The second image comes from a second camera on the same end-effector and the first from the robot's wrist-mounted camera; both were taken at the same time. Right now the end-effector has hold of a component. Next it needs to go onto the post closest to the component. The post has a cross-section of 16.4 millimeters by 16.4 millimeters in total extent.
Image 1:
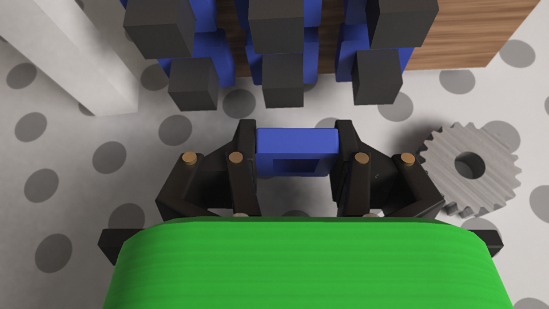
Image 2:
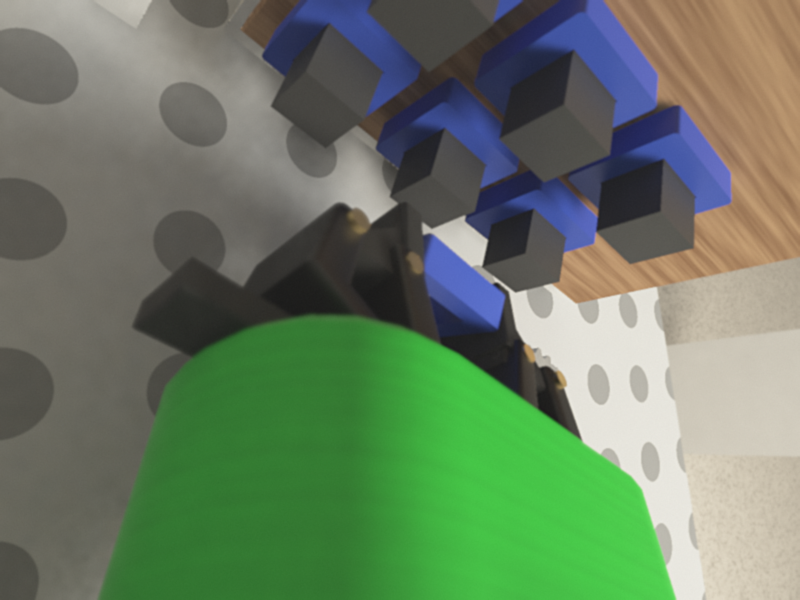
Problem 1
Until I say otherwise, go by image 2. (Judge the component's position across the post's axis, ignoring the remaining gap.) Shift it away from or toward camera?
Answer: Toward

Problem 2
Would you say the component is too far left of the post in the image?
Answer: No

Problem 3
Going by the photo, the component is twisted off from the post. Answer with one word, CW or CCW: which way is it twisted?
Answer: CW

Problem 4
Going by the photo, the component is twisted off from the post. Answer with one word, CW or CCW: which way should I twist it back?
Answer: CCW
